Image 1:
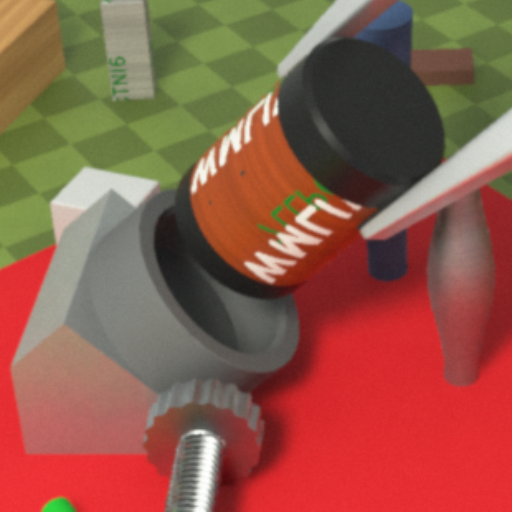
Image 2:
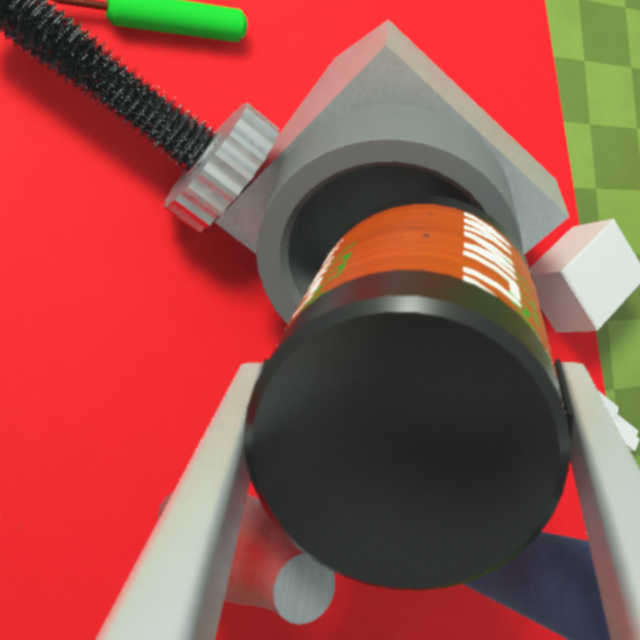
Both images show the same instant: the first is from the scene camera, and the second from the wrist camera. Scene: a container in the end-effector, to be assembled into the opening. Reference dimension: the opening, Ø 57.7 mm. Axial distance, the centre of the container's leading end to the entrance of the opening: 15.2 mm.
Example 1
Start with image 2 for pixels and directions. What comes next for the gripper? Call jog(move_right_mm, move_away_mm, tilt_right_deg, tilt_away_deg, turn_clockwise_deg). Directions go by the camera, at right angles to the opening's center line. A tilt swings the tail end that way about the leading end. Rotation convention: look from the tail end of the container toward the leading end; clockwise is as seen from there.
jog(-10.3, -1.9, 4, 14, 0)
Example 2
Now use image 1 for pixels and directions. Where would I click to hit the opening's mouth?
(221, 278)
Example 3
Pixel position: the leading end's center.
(242, 229)
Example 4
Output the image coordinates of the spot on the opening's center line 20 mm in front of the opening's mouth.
(261, 246)
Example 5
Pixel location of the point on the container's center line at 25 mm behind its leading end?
(282, 193)
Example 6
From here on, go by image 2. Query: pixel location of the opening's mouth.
(389, 261)
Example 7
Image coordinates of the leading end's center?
(426, 297)
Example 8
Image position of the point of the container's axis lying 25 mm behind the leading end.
(421, 332)
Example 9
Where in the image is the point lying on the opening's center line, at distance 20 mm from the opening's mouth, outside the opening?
(387, 301)
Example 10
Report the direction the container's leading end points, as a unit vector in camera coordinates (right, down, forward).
[0.07, -0.26, 0.96]
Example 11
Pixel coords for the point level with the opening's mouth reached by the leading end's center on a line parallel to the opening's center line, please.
(426, 268)
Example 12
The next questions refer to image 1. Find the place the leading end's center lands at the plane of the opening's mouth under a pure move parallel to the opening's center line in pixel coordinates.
(213, 253)
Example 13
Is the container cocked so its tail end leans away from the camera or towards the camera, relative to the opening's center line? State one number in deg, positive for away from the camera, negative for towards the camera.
-14.5
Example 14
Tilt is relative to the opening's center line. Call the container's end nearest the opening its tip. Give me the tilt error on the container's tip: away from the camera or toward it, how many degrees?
Away from the camera, 14.5°
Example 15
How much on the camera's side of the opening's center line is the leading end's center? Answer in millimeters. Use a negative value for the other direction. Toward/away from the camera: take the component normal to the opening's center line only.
-5.9
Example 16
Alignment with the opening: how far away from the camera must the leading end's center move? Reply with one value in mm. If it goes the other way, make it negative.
-5.9
